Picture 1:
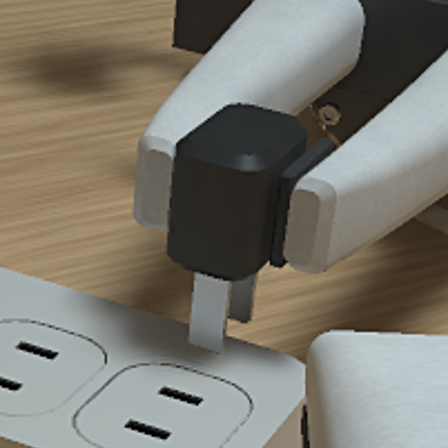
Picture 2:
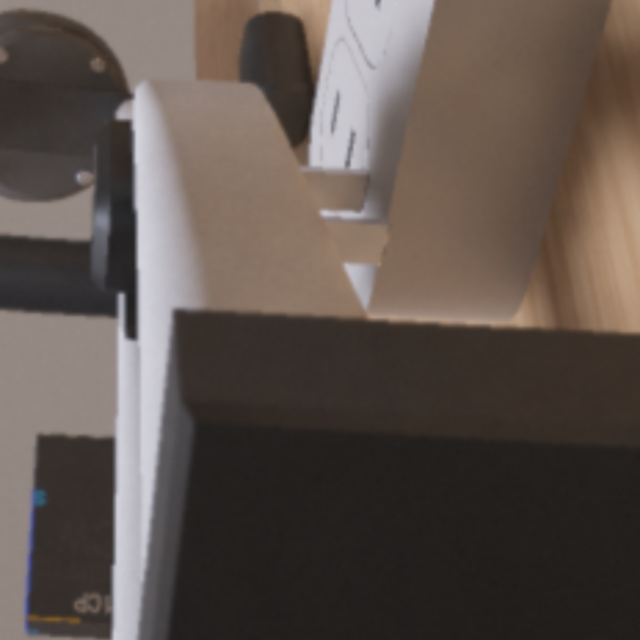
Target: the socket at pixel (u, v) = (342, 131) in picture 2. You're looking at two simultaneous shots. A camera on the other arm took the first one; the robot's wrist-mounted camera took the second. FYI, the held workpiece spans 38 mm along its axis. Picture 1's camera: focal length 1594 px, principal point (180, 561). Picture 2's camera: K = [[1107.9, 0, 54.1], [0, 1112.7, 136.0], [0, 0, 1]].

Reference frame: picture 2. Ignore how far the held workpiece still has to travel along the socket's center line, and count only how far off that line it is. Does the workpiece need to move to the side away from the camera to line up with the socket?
Yes
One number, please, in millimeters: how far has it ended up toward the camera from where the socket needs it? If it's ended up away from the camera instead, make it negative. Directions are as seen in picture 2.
+25.8 mm
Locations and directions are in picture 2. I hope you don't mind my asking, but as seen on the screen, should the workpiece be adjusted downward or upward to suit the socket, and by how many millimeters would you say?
Upward, 12.1 mm
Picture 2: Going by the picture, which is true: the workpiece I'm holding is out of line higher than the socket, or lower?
lower
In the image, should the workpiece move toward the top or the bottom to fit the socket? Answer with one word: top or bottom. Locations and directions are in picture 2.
top
